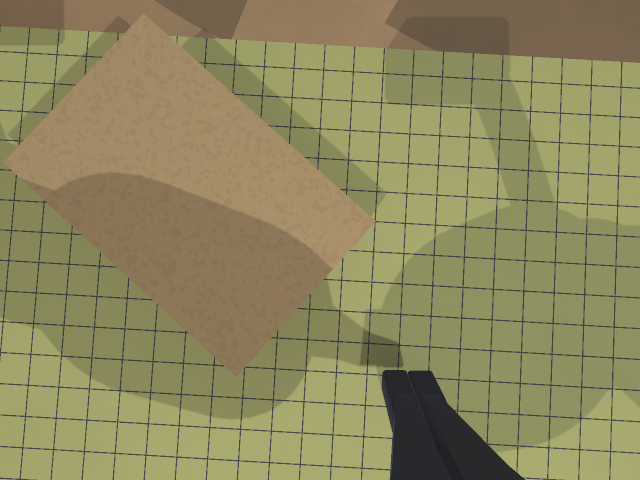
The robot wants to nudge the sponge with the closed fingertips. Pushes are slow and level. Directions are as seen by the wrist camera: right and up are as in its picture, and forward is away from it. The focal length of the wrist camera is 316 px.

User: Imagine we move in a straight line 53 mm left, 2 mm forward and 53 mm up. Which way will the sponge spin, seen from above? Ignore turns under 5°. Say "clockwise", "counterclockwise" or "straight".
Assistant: straight

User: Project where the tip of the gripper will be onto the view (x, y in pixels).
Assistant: [272, 245]

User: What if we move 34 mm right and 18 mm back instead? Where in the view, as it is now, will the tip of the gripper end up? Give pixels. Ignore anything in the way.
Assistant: [520, 402]

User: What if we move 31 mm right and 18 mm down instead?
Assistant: [483, 424]
